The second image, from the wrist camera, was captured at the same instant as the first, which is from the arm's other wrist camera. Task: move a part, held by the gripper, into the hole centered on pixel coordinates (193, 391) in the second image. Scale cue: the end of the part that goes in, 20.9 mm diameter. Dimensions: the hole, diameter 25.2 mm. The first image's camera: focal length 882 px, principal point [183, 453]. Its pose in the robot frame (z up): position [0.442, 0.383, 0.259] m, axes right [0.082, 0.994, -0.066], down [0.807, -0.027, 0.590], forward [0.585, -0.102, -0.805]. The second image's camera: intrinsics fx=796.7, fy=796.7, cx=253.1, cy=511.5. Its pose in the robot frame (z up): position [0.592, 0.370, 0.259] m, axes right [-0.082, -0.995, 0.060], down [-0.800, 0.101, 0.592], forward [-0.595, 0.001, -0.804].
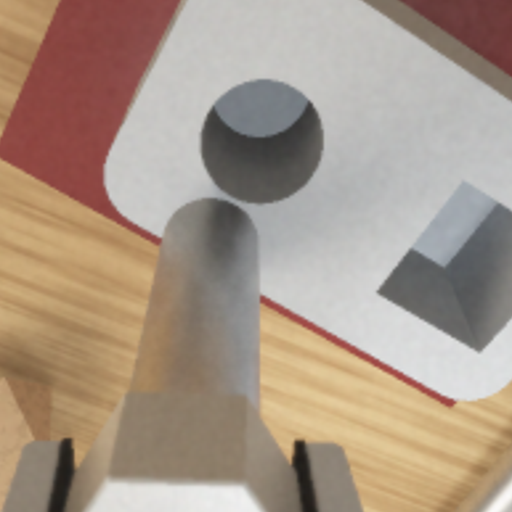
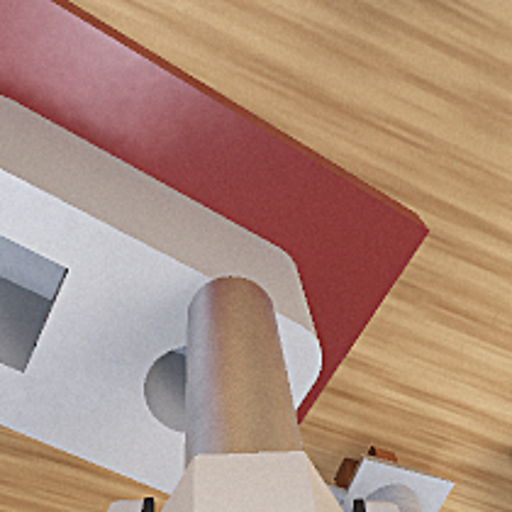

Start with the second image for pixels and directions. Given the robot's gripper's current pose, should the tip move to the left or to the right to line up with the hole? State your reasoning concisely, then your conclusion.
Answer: Tip at [231, 316], hole at [193, 391]
Gap along the axis ≈ 1.4 mm
Pushed straight in, it lands at [230, 313]
Its miss has a component of 40.5 px to the right
Scale that way ≈ 4.04 px/mm
Offset = 40.5 / 4.04 = 10.0 mm
Answer: Left

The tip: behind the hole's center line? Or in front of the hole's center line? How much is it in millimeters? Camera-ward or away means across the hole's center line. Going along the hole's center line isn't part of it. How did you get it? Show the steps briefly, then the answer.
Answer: The second image: tip at [231, 316], hole at [193, 391]
The first image: tip at [210, 241], hole at [261, 144]
Let g be the gap along the axis, d the offset away from the second image's camera, and s the offset to the right in the second image
s ≈ 10.0 mm
In the second image it looks -18.0 mm out along the axis: 0.47 g + 0.88 d - 0.05 s = -18.0
In the first image it looks 19.5 mm out along the axis: 0.29 g - 0.96 d - 0.06 s = 19.5
Solving: g = 1.3 mm, d = -20.6 mm
Answer: 20.6 mm in front

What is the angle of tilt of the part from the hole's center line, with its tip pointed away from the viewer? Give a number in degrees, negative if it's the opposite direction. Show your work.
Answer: If it were straight, the part would be seen about 23° from end-on
It's seen about 23° from end-on
Its back end leans 23 - 23 = 0°
Answer: 0
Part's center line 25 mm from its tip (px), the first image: [205, 292]
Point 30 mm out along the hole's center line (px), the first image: [262, 196]
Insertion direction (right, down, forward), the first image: [0.07, -0.59, 0.80]
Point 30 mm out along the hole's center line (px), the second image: [193, 454]
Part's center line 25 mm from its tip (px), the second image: [235, 362]
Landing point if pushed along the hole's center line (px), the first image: [211, 239]

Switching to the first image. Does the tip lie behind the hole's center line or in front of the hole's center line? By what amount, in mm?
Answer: 20.8 mm behind

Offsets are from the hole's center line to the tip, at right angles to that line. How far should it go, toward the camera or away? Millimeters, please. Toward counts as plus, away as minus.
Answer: +20.8 mm
